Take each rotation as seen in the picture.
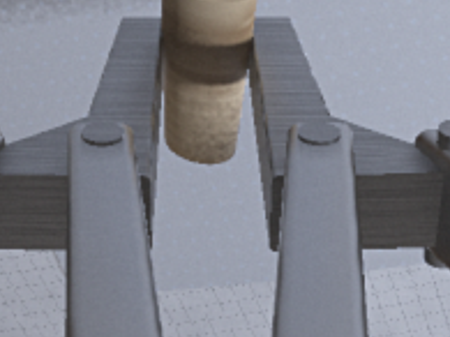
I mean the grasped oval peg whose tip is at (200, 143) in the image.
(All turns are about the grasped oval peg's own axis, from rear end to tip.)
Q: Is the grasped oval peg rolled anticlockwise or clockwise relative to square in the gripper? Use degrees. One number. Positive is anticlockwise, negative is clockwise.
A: -14.8
